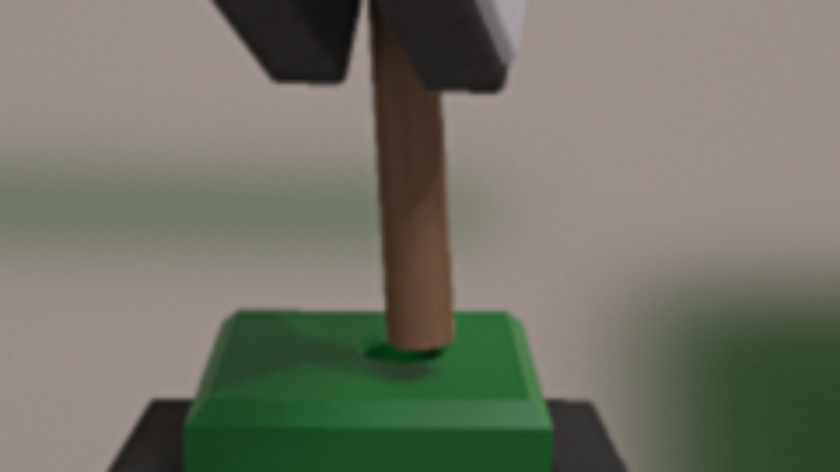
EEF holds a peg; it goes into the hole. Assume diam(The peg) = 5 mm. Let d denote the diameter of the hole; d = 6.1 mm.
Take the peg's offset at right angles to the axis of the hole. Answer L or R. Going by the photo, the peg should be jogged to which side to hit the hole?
L

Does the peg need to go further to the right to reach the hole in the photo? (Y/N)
N

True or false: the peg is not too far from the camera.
True

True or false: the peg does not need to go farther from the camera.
False

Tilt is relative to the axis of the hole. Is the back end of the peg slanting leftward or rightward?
It slants leftward.
